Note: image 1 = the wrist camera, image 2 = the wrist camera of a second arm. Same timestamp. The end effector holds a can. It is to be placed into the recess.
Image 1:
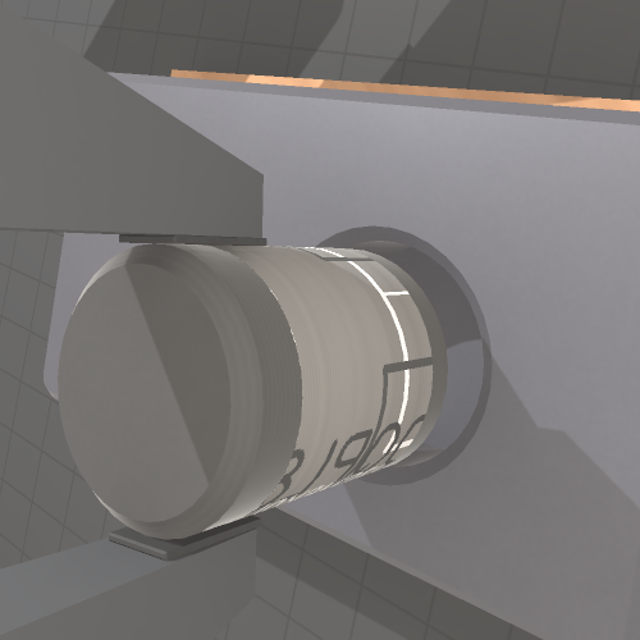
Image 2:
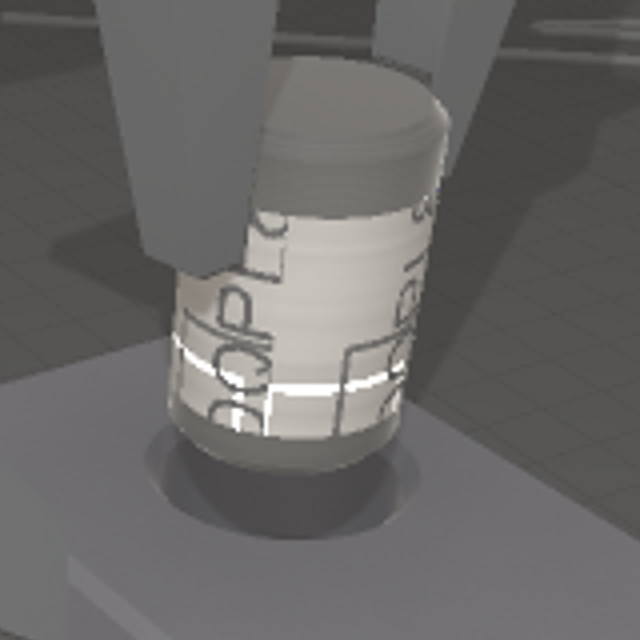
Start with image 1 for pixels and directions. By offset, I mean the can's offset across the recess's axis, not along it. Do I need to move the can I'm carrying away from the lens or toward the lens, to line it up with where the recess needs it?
I need to move it away from the lens.
